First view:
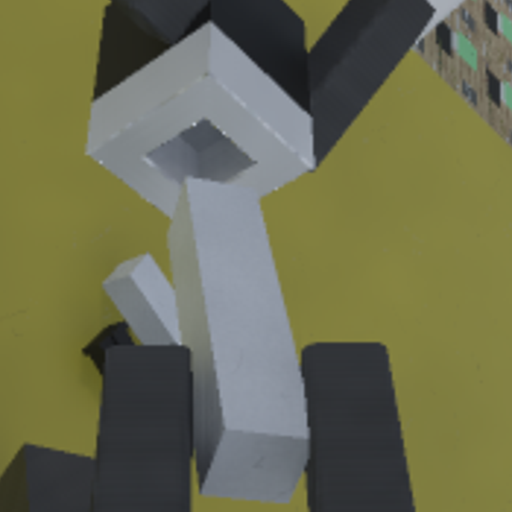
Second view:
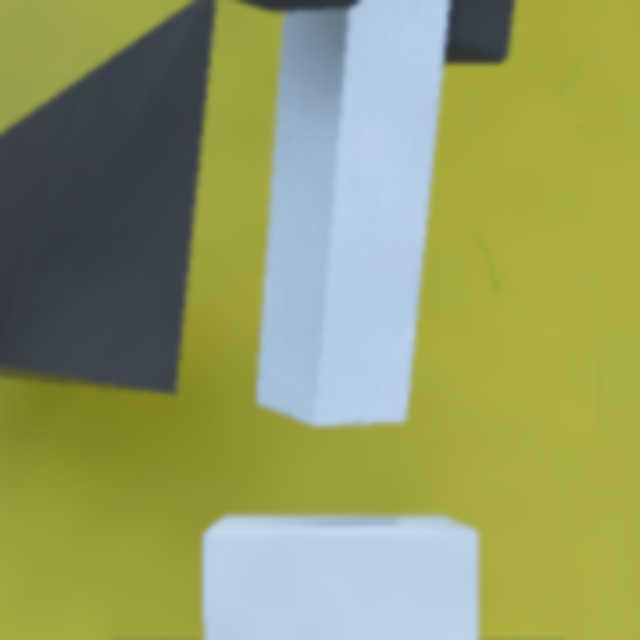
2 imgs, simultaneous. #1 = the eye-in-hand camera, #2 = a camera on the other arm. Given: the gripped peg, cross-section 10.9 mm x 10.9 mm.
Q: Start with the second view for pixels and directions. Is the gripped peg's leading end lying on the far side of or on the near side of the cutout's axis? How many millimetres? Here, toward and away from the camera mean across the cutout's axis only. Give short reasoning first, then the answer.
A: The second view: leading end at (330, 411), cutout at (337, 522)
The first view: leading end at (211, 212), cutout at (200, 161)
Let g be the gap along the axis, d the offset away from the second view's camera, and s the offset to the right in the second view
s ≈ -0.8 mm
In the second view it looks 11.3 mm out along the axis: 1.0 g + 0.05 d = 11.3
In the first view it looks 1.8 mm across the axis (right is positive): -0.75 d - 0.66 s = 1.8
Solving: g = 11.4 mm, d = -1.7 mm
Final answer: 1.7 mm to the near side

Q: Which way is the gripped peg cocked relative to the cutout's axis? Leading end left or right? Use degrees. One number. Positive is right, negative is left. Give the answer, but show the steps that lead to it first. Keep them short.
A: Leading end at (330, 411)
30 mm back along its center line: (357, 100)
If it were straight, that would be at (330, 109)
The difference has a component of 26.0 px right
At about 10.28 px/mm, that's 26.0 / 10.28 = 2.5 mm
Its rear end leans asin(2.5 / 30) = 5° that way, so its leading end points left
Final answer: -5

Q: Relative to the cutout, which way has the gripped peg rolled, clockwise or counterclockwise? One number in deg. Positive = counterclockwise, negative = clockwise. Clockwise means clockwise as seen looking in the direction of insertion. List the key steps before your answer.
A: Across its leading end, its midline runs from (284, 413) to (373, 409)
Matched to the cutout, that would run from (276, 407) to (383, 416)
So it's rolled about 33° counterclockwise
Final answer: 33

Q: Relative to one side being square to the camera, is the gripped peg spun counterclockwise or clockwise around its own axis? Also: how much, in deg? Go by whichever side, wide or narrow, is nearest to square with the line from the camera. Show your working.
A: Across its leading end, its midline runs from (284, 413) to (373, 409)
Square to the camera, that would run from (276, 407) to (383, 416)
So it's rolled about 35° counterclockwise
Final answer: 35° counterclockwise

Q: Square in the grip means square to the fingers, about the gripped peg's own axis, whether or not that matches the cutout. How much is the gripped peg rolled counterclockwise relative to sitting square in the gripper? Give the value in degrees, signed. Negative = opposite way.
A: -16

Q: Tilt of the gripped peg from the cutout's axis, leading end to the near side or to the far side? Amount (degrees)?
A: 13° to the far side

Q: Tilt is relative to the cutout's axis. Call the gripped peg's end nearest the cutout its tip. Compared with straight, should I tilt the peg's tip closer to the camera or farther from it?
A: Closer to the camera.
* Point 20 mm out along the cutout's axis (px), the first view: (198, 257)
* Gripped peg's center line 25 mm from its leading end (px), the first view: (230, 318)
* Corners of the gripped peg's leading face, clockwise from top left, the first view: (185, 176), (255, 188), (235, 246), (167, 235)
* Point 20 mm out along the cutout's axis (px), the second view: (338, 327)
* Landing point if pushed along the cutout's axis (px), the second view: (330, 523)
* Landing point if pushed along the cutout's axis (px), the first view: (212, 159)

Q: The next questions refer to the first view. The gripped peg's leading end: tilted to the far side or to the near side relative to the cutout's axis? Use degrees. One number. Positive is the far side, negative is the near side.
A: 12

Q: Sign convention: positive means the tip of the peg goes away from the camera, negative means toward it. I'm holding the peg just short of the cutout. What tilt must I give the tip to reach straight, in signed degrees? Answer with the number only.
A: -12
